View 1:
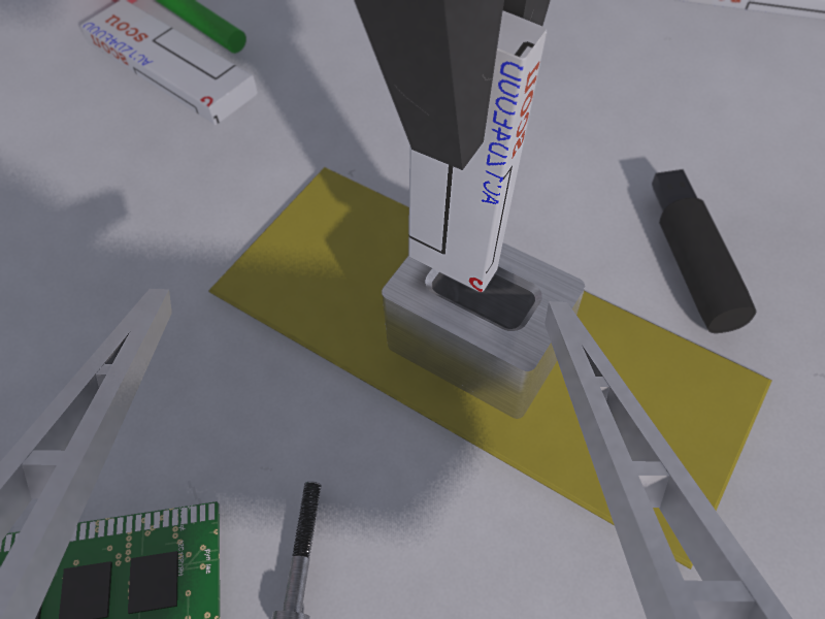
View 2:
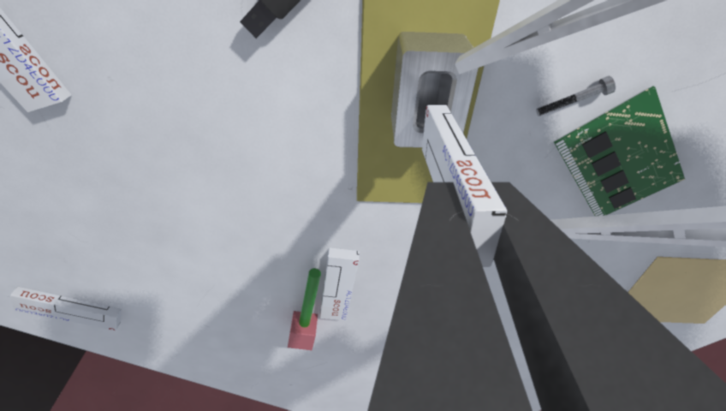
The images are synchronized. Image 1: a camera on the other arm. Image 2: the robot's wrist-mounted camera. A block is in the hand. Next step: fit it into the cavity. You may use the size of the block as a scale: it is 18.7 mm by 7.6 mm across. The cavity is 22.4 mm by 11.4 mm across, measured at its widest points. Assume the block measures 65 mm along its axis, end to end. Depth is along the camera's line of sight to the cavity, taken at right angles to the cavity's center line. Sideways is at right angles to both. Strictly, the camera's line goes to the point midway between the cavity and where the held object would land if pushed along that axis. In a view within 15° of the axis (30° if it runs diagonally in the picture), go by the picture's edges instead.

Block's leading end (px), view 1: (452, 261)
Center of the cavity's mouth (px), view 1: (483, 288)
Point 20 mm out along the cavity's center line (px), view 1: (488, 232)
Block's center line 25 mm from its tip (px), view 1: (460, 191)
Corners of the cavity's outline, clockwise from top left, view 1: (453, 250), (540, 292), (515, 329), (427, 284)
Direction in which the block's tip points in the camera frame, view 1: [-0.01, 0.48, 0.88]
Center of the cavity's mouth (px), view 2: (433, 103)
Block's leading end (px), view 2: (434, 128)
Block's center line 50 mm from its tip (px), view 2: (468, 205)
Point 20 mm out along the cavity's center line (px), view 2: (442, 129)
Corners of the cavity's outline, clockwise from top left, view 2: (423, 74), (454, 75), (443, 130), (415, 129)
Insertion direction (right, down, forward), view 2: [0.00, -0.64, 0.77]
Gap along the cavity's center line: 5.1 mm
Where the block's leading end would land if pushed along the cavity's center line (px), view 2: (432, 122)
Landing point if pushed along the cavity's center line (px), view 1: (452, 275)
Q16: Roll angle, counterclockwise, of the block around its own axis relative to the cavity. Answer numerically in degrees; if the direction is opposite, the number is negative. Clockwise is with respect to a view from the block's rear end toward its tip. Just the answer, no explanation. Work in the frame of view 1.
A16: 2
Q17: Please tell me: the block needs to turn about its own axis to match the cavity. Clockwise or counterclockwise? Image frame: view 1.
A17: Clockwise
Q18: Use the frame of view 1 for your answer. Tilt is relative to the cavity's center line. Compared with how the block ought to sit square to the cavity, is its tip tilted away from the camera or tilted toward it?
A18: Away from the camera
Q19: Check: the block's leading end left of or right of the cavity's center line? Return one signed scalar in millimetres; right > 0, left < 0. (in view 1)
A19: -7.1
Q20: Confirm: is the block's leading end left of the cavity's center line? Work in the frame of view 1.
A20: Yes
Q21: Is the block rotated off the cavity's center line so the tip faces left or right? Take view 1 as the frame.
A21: Left
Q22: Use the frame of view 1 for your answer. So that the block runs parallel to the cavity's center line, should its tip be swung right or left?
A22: Right
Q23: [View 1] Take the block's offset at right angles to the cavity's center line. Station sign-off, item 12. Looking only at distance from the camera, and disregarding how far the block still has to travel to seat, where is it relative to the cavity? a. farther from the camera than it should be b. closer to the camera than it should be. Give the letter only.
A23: a
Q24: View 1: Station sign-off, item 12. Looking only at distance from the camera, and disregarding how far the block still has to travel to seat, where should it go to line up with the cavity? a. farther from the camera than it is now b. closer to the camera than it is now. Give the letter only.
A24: b
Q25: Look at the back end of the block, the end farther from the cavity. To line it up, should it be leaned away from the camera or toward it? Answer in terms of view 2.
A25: Away
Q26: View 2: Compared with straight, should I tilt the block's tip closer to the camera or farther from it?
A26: Closer to the camera.
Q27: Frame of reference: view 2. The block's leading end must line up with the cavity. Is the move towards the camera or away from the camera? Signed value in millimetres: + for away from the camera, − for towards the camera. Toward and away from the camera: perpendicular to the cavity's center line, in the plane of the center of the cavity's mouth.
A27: -7.3
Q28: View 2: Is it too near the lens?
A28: No
